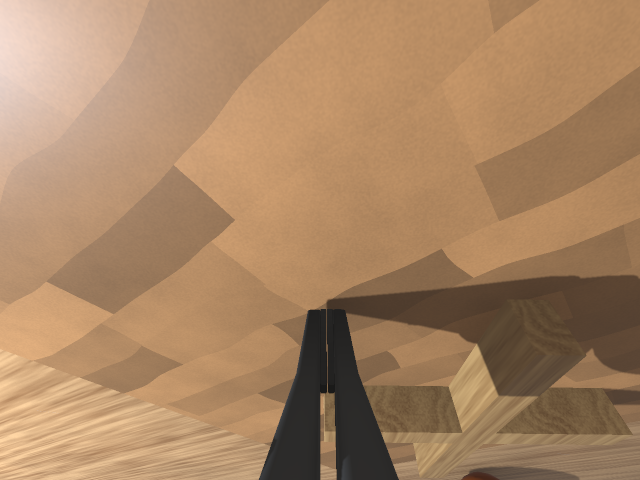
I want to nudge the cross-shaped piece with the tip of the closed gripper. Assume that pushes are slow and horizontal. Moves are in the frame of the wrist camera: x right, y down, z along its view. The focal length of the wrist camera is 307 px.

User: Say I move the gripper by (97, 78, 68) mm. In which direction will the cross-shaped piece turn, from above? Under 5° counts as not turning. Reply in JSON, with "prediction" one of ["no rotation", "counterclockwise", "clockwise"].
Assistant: {"prediction": "no rotation"}

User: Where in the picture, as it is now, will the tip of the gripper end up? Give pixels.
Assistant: (490, 418)

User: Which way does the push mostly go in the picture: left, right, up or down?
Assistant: right

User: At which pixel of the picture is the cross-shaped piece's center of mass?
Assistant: (465, 414)

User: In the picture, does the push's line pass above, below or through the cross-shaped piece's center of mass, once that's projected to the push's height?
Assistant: Through it
